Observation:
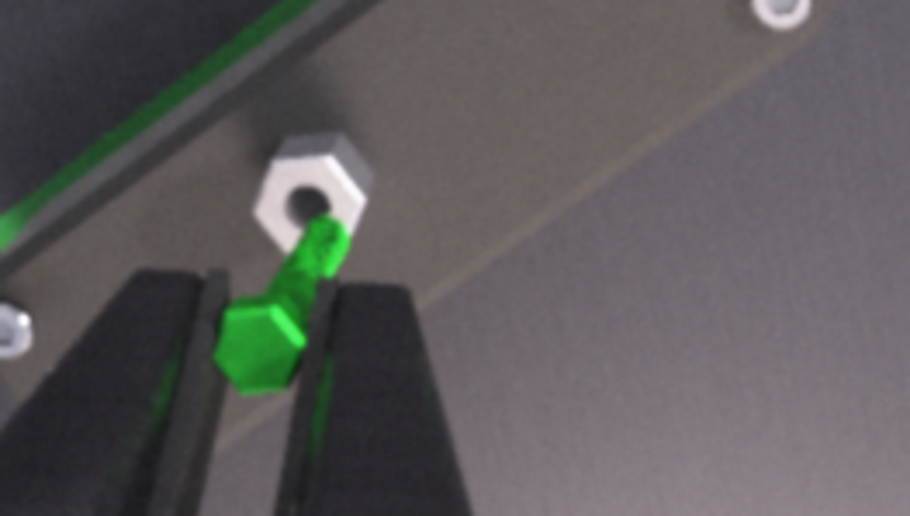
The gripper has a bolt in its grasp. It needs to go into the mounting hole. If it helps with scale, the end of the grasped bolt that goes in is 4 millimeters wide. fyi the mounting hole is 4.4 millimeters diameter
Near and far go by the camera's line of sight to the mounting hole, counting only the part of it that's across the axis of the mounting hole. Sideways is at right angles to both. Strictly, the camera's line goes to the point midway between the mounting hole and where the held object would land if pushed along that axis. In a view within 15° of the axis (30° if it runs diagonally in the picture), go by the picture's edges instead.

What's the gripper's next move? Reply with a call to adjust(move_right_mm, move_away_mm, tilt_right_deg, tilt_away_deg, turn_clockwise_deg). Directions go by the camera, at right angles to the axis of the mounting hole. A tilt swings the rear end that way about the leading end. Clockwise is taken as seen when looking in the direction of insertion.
adjust(-2.7, 1.8, 3, 2, 0)
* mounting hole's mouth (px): x=307, y=207
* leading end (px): x=327, y=237
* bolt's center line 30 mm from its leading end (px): x=258, y=350
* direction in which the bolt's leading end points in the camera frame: [0.06, -0.24, 0.97]
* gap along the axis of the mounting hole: 10 mm
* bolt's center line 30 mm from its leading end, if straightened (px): x=270, y=368
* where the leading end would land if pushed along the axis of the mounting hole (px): x=341, y=202
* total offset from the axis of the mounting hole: 3 mm
